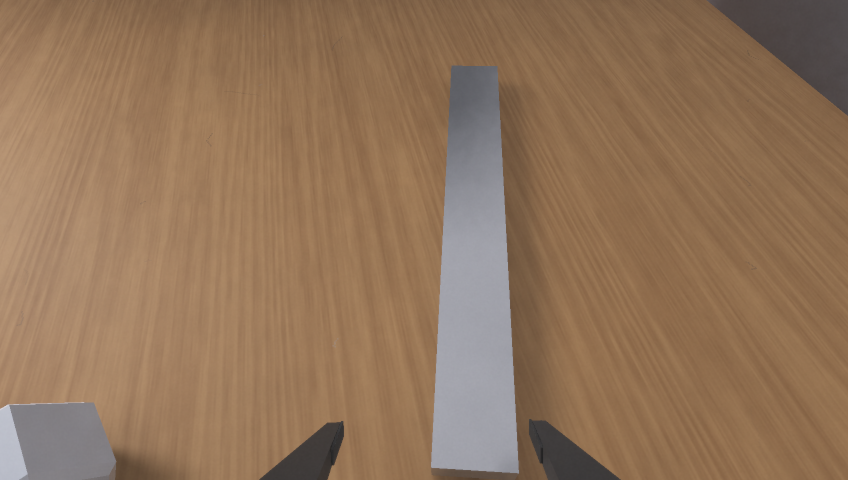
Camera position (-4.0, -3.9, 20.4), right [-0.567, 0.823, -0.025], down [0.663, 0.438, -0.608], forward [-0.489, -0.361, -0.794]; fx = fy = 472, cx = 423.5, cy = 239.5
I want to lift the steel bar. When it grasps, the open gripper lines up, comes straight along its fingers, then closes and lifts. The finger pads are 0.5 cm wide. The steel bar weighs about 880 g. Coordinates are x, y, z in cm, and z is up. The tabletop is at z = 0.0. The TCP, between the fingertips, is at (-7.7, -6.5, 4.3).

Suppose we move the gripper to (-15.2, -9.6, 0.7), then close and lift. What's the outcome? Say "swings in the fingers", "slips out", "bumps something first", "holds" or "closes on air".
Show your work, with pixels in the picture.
Open fingertips: (405, 282) and (530, 280)
Their height above the table: 0.7 cm
Way in: clear.
The fingers overlap it by 1.1 cm from their tips.
Width at the pads: 3.3 cm
Once gripped, the pads press on it about 5° from head-on.
Weight: about 880 g
Center of mass: (473, 212)
That's more twist than the pads can resist.
Answer: swings in the fingers
